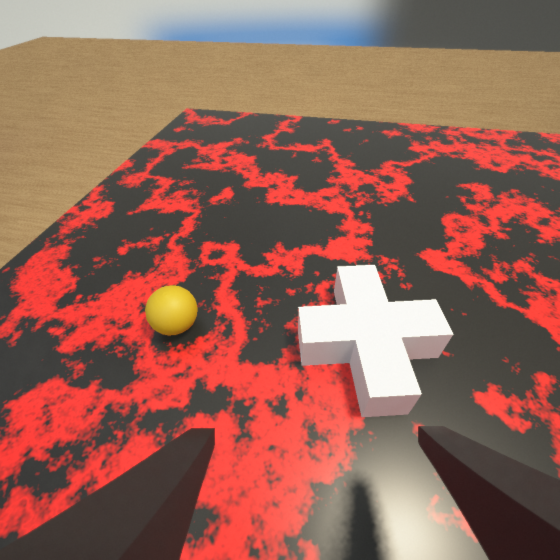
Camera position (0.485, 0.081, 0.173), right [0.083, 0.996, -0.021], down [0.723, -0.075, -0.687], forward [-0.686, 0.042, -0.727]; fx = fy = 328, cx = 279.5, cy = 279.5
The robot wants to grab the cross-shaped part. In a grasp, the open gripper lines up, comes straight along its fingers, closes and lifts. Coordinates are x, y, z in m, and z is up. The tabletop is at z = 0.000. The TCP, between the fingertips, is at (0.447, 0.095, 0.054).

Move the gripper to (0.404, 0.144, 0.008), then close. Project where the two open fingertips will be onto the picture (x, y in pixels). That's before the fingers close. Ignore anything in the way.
(323, 372) and (453, 370)

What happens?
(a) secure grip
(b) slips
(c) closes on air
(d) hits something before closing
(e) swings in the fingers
a

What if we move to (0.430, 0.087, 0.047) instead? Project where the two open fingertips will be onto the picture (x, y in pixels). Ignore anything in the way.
(200, 398) and (377, 397)

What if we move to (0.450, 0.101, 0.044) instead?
(235, 451) and (430, 450)

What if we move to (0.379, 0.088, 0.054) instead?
(209, 290) and (353, 287)

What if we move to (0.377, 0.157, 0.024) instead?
(340, 312) and (464, 311)

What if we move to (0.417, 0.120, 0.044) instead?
(281, 365) and (443, 363)

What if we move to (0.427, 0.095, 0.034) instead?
(225, 403) and (387, 401)

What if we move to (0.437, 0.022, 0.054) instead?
(12, 425) and (207, 423)
